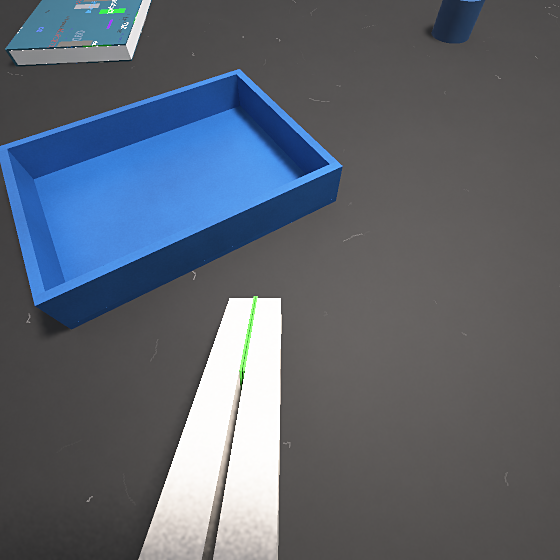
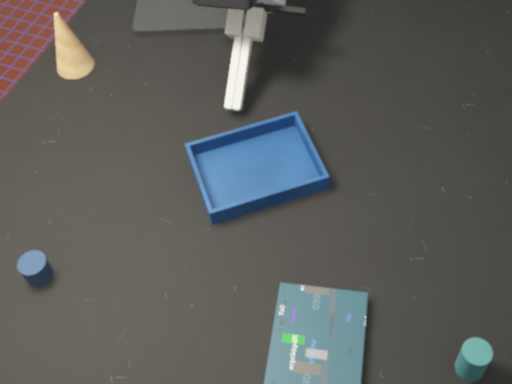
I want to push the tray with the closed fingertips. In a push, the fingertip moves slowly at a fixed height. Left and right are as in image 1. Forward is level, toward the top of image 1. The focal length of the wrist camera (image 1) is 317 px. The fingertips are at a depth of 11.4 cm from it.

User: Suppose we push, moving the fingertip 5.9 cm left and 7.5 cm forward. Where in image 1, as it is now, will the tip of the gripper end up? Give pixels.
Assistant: (139, 170)

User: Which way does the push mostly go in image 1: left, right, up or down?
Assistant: up

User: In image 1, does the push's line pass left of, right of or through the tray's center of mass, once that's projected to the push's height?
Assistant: Left of it

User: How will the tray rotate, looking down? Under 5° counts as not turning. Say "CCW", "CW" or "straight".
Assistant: CW
